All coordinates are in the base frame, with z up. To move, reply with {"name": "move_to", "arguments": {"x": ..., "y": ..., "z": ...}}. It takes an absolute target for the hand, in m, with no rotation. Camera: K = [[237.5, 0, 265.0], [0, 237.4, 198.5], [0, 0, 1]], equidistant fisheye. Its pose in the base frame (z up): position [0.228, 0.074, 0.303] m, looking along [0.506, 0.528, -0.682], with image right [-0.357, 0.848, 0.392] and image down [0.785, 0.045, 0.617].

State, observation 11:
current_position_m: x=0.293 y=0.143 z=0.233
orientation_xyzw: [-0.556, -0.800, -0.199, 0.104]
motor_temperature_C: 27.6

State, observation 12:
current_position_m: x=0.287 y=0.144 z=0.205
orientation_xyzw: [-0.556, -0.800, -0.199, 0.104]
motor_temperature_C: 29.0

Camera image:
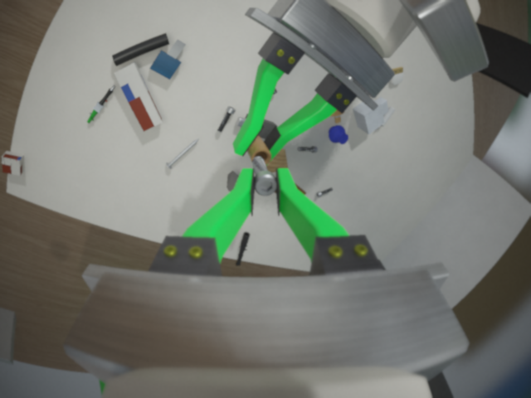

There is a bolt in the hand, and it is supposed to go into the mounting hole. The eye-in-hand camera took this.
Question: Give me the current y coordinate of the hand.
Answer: 0.144
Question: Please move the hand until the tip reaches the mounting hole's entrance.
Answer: {"name": "move_to", "arguments": {"x": 0.284, "y": 0.146, "z": 0.204}}
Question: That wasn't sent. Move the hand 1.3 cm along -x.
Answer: {"name": "move_to", "arguments": {"x": 0.274, "y": 0.144, "z": 0.205}}
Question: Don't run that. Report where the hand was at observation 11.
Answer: x=0.293 y=0.143 z=0.233
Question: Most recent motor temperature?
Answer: 29.0 C
